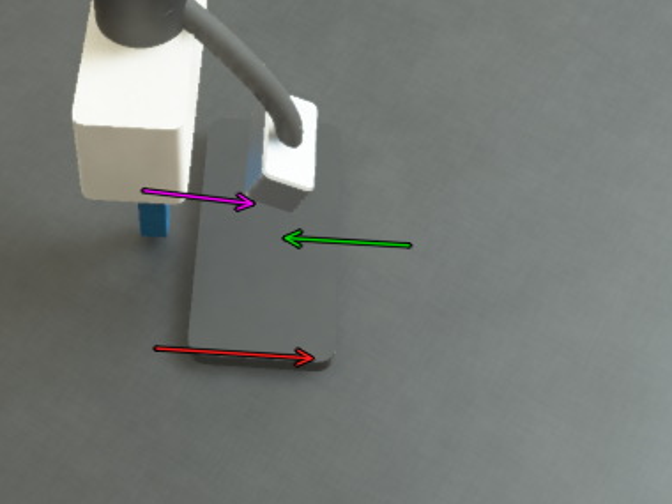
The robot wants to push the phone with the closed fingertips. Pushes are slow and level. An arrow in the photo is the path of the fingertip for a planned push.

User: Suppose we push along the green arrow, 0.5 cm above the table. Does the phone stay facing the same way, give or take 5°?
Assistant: Yes.
